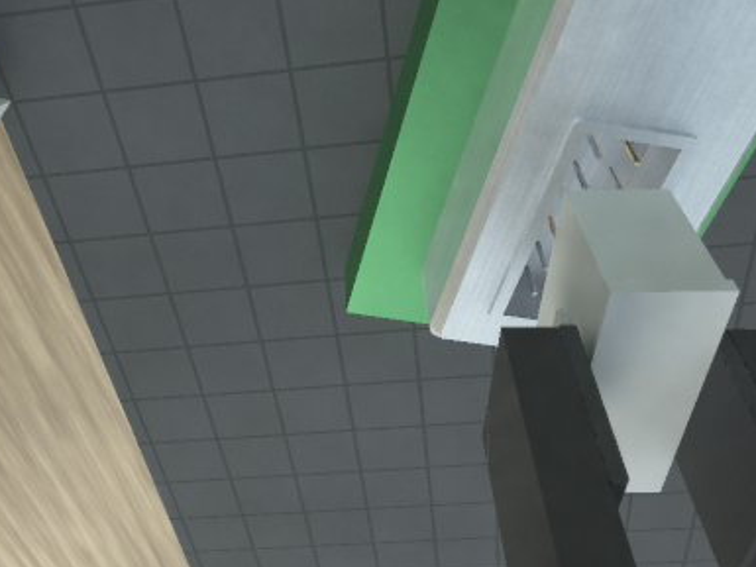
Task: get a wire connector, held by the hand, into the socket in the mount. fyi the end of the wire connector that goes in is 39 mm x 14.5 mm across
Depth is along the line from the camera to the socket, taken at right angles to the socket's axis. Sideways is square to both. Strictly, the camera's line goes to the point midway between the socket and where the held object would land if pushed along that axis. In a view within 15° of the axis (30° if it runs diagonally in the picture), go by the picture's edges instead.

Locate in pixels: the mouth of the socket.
(585, 238)

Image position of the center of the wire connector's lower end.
(590, 289)

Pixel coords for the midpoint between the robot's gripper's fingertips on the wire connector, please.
(622, 380)

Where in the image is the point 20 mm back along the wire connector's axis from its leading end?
(636, 397)

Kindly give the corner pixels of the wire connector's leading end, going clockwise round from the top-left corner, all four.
(563, 189), (668, 187), (613, 373), (525, 373)

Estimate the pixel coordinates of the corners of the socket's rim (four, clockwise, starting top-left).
(585, 133), (682, 149), (584, 327), (502, 315)

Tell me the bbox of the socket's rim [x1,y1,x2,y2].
[502, 133, 682, 327]

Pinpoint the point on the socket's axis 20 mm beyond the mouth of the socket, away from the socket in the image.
(623, 332)

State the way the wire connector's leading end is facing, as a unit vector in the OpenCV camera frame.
[0.01, -0.55, 0.83]

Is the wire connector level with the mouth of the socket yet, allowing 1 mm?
no

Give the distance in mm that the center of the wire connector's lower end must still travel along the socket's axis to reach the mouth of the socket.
11 mm

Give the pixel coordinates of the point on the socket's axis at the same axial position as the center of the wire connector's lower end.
(604, 286)

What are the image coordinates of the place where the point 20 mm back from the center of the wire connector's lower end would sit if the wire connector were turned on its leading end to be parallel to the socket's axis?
(632, 398)

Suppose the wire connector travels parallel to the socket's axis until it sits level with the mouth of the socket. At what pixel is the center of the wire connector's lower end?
(572, 241)

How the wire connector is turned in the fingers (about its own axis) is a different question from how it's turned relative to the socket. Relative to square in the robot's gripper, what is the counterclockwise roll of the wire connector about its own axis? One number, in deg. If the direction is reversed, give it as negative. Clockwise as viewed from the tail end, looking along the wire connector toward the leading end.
0

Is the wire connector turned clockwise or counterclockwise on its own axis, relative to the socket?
counterclockwise

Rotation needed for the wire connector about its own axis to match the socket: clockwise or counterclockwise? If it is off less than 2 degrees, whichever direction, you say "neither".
clockwise

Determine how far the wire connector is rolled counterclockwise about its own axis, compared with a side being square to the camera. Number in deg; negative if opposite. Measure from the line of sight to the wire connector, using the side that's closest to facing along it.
-26

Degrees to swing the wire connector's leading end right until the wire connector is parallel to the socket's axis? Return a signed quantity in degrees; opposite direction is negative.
1
